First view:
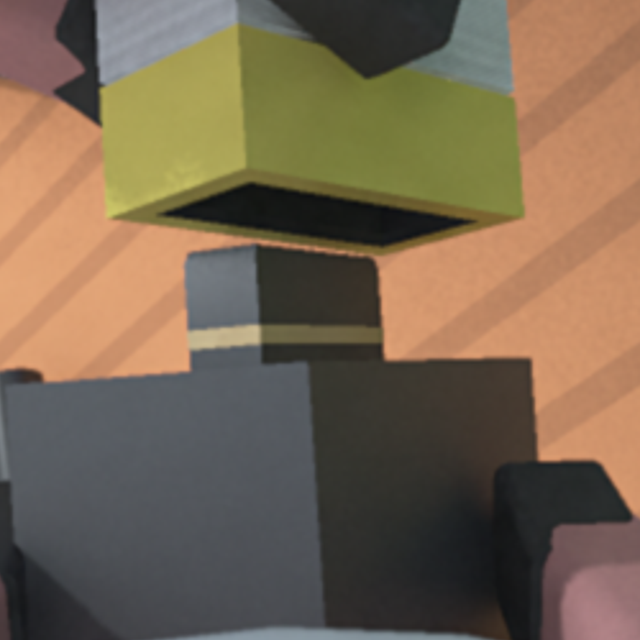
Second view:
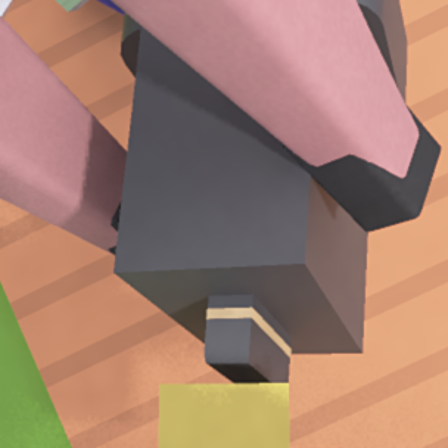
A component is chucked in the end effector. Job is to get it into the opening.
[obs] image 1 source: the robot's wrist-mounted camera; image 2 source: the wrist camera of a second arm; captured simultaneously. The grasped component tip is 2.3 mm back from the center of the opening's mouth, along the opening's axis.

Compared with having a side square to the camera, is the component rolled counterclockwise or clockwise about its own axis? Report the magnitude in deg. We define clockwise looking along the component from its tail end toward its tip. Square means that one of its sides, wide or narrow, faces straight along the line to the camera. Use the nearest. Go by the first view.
29° counterclockwise
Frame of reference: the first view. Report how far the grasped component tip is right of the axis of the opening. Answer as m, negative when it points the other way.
-0.0029
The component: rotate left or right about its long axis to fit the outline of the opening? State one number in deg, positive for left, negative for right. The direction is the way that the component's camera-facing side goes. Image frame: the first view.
+17
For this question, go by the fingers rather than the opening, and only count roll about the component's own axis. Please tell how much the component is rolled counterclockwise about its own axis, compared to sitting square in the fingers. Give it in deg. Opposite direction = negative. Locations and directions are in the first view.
+31
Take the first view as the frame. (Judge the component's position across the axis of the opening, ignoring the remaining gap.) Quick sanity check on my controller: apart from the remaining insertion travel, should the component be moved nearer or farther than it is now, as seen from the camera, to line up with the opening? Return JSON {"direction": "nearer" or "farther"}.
{"direction": "nearer"}
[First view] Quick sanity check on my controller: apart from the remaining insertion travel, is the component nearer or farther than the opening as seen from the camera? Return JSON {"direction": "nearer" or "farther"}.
{"direction": "farther"}
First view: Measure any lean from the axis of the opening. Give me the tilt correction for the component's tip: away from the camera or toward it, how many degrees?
Away from the camera, 6°
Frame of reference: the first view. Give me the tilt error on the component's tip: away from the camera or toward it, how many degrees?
Toward the camera, 6°
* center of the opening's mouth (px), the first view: (323,218)
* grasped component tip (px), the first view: (286,254)
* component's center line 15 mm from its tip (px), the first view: (299,456)
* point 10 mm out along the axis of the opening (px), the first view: (332,352)
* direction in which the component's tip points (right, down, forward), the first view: [-0.06, -1.00, 0.03]
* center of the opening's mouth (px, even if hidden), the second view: (227,398)
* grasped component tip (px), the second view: (248,380)
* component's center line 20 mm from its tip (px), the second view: (259,238)
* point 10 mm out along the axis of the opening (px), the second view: (227,325)
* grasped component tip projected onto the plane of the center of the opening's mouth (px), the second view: (248,397)
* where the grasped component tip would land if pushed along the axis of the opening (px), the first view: (284,224)
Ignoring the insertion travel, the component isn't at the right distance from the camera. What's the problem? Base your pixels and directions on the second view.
It's too close to the camera.
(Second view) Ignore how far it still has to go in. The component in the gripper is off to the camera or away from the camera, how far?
To the camera, 1.3 mm.
